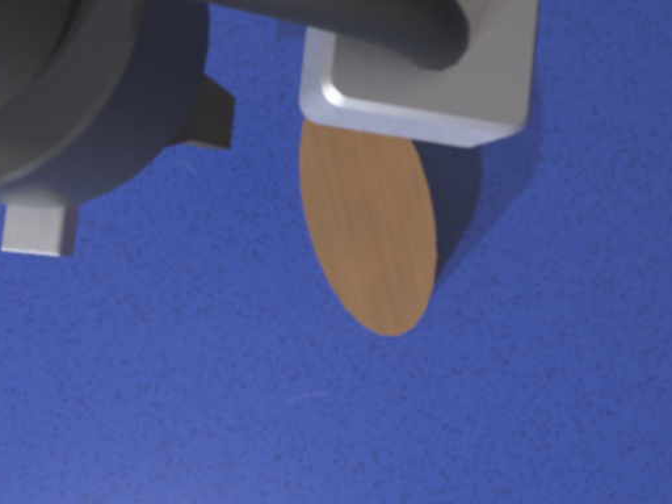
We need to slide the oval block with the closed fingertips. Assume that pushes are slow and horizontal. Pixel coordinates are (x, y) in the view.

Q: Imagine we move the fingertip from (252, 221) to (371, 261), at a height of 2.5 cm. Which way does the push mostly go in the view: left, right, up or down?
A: right

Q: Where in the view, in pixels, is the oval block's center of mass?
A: (368, 208)

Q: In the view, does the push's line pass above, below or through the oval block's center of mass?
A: Below it

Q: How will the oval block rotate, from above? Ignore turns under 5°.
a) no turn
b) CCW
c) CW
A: b
